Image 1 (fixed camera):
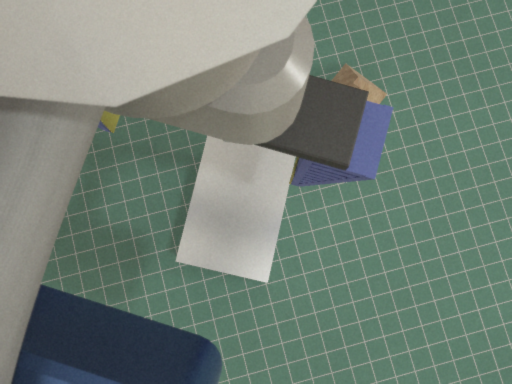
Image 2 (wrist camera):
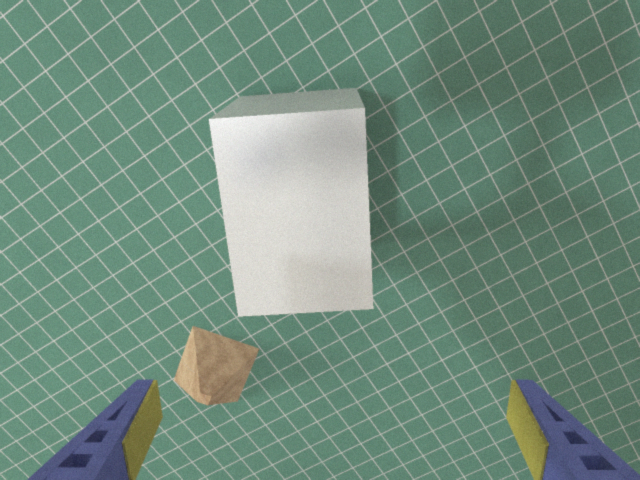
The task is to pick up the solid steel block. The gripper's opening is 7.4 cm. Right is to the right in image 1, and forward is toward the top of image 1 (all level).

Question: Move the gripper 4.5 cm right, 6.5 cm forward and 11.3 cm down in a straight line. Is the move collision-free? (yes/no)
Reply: yes
